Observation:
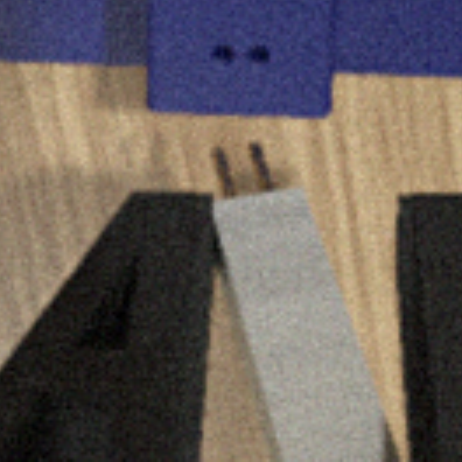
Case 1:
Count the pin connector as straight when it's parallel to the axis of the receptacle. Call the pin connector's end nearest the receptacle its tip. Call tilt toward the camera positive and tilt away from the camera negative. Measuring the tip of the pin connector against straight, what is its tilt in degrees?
+2°
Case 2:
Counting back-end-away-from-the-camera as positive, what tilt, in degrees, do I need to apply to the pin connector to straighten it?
-2 degrees
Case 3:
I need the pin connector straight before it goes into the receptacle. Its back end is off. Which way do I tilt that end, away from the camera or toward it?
Toward the camera.
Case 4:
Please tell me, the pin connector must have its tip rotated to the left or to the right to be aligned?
To the right.
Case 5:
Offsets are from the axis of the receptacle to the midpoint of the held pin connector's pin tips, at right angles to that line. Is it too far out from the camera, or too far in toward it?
Too far out from the camera, 2.9 mm.
